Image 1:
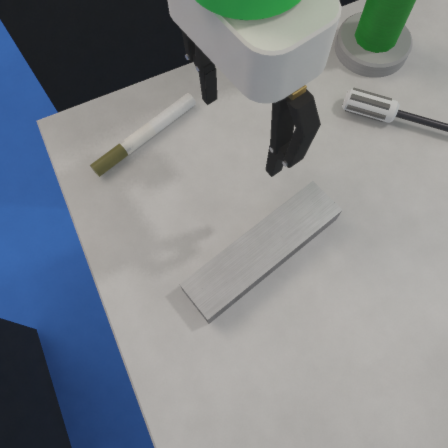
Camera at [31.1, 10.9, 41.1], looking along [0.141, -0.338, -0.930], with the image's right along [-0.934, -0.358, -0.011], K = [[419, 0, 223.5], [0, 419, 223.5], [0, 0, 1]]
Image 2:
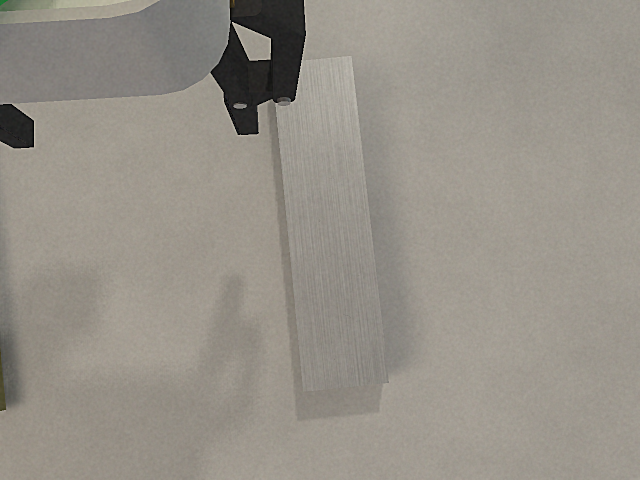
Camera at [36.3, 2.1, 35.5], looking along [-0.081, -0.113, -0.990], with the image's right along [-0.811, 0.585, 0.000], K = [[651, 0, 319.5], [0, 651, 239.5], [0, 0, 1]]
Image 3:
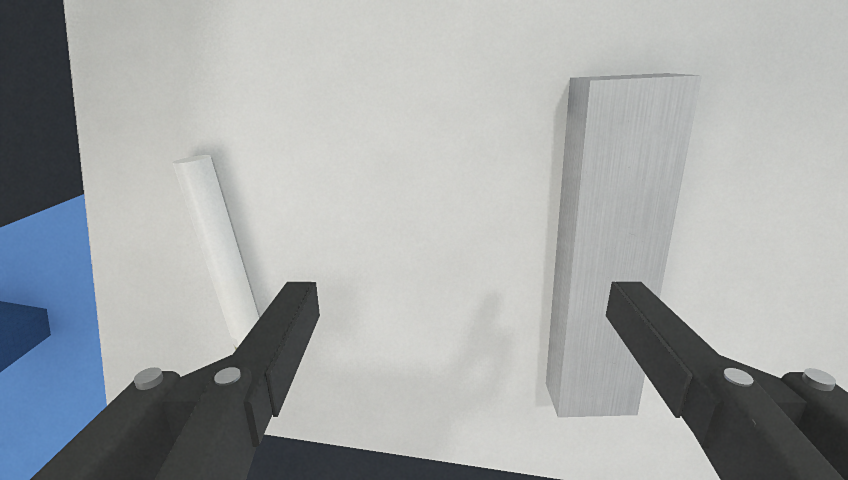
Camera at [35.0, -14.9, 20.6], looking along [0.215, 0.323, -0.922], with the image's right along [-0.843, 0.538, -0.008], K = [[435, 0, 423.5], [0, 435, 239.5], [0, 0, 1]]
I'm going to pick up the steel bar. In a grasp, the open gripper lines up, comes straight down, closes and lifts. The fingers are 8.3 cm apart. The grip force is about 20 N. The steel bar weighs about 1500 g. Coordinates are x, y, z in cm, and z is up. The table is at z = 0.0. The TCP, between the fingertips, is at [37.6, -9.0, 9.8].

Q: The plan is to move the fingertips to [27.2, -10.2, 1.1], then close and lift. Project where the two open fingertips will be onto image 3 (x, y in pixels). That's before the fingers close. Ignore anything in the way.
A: [549, 52] and [752, 51]

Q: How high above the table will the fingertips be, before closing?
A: 1.1 cm

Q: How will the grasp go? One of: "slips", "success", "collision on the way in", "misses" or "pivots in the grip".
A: misses

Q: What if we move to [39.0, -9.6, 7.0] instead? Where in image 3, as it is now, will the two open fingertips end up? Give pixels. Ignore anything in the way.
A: [292, 265] and [531, 264]

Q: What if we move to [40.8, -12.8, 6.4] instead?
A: [199, 212] and [439, 211]
